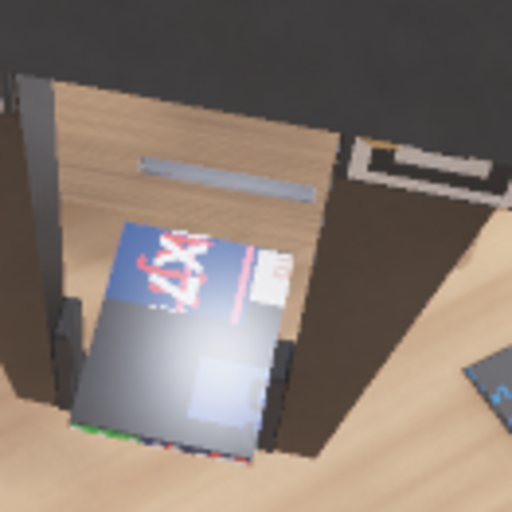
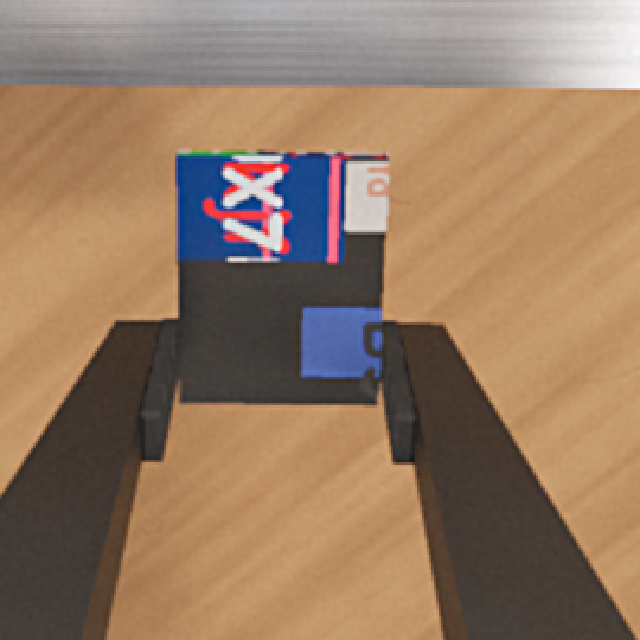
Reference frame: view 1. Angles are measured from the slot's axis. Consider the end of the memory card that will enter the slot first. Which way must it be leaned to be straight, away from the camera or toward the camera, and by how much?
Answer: Away from the camera, 2°
